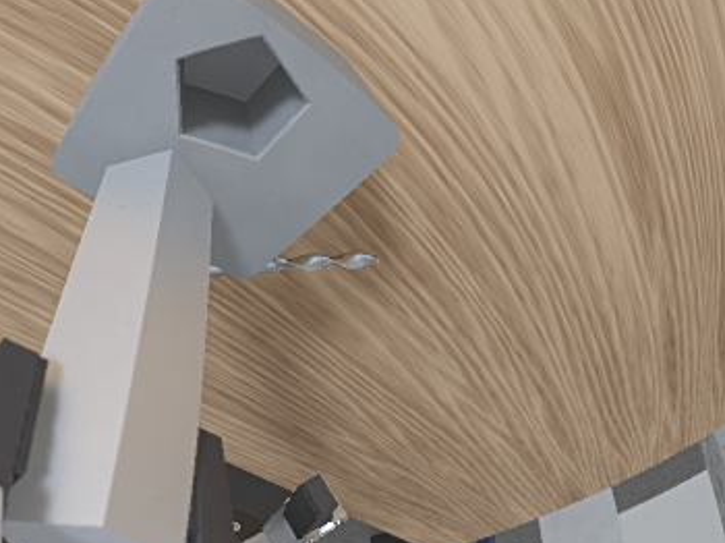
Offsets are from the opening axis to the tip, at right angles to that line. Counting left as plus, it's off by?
25.1 mm
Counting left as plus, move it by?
-25.1 mm
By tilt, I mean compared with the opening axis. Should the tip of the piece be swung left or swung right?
It should be swung left.
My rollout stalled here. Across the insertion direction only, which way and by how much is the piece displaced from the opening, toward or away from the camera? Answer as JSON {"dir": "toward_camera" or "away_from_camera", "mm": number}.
{"dir": "away_from_camera", "mm": 34.6}
